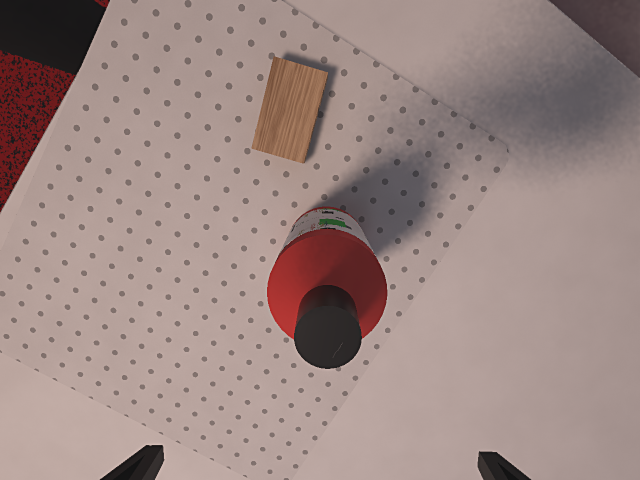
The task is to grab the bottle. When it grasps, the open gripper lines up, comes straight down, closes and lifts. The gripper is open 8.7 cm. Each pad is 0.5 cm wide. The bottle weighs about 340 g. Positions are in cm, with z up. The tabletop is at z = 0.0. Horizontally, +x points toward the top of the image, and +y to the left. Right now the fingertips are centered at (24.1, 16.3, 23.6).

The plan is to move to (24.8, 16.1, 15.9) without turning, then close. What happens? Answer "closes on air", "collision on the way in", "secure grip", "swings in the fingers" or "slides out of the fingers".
secure grip

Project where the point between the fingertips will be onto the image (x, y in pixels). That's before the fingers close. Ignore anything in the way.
(327, 319)

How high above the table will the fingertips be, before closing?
15.9 cm

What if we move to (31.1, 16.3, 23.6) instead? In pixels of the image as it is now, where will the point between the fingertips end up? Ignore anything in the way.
(320, 205)

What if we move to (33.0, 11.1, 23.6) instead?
(546, 120)

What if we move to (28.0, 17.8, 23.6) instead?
(262, 325)

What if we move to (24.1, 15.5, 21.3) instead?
(345, 406)
